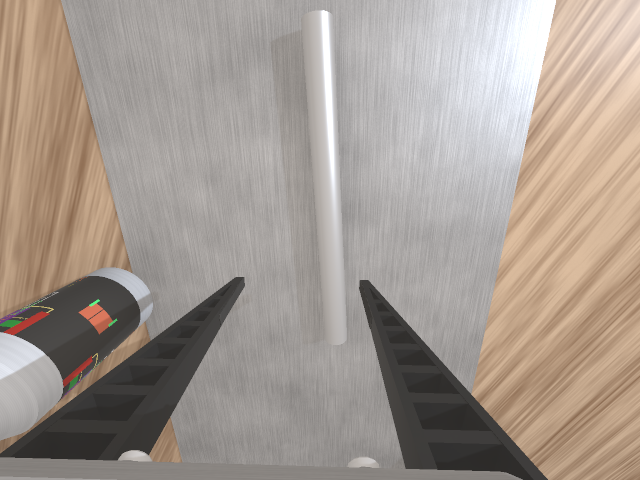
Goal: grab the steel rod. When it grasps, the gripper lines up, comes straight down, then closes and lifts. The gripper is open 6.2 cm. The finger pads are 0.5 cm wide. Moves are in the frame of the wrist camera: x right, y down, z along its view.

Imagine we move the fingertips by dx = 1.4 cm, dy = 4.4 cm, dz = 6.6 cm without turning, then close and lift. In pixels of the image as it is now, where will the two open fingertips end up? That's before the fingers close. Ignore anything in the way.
[285, 323] and [363, 325]

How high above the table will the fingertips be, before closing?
0.5 cm

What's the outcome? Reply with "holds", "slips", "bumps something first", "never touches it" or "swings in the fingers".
swings in the fingers
